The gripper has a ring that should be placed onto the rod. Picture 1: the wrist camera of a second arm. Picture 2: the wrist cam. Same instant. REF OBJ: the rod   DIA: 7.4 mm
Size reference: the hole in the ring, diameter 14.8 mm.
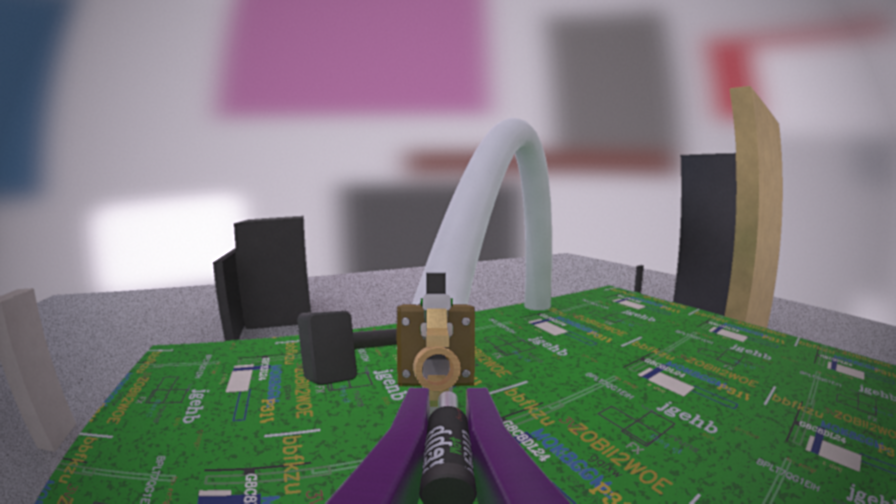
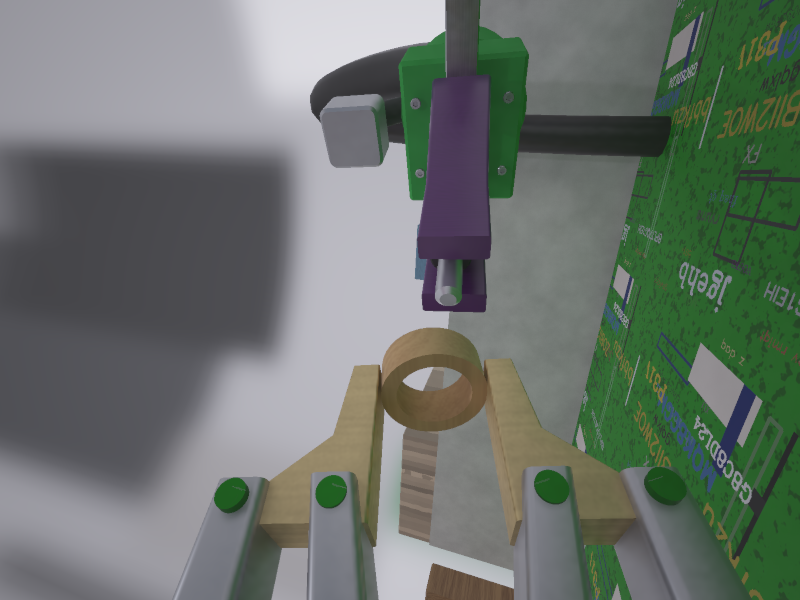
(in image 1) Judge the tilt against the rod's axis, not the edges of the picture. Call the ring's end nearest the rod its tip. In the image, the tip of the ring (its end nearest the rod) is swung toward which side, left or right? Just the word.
right
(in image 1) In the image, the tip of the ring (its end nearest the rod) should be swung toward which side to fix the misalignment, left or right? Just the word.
left
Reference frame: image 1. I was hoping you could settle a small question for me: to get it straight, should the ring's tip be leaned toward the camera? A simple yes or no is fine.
No
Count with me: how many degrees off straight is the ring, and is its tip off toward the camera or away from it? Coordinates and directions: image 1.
10 degrees, toward the camera.
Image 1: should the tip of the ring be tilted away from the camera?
yes
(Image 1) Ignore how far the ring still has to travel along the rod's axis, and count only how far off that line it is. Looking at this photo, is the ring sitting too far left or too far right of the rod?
It's sitting too far left.
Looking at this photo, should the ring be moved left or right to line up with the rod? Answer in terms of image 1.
It should be moved right.
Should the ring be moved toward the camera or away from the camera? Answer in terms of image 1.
away from the camera
